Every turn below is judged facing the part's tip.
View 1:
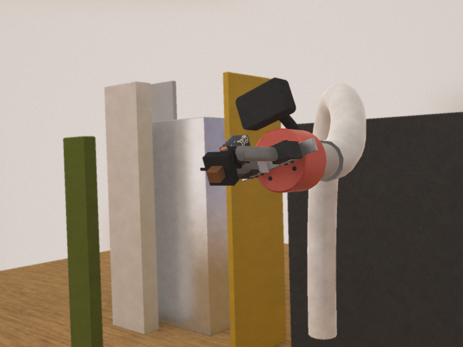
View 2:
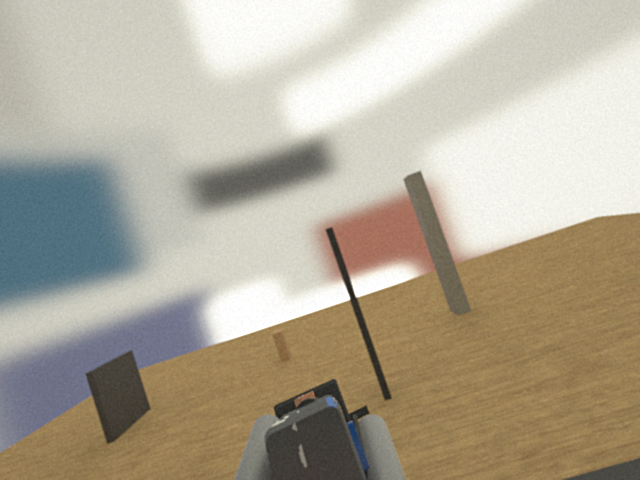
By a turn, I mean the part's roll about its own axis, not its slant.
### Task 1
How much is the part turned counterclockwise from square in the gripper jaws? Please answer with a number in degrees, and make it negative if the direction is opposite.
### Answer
-21.3
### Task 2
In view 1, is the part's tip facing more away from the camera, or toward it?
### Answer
Toward
